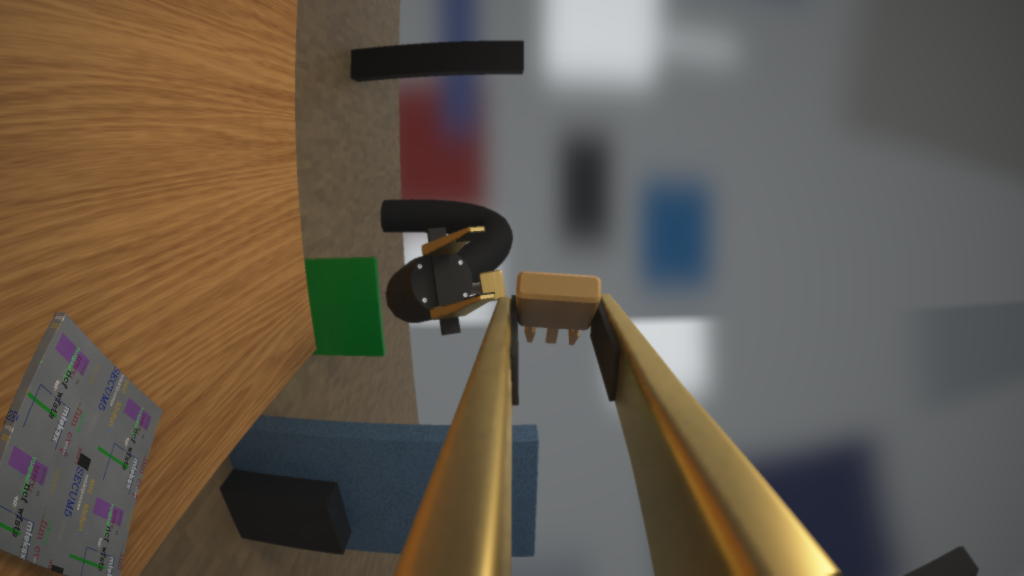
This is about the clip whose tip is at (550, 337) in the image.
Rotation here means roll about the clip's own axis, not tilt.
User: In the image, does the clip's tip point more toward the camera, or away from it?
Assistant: away
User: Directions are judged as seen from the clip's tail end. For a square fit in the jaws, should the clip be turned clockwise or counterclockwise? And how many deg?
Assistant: counterclockwise, 5.9 deg
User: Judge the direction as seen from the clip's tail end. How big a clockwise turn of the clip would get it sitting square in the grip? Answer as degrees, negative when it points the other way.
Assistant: -5.9
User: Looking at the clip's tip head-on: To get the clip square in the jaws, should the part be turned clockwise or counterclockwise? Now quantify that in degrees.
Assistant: clockwise, 5.9 deg
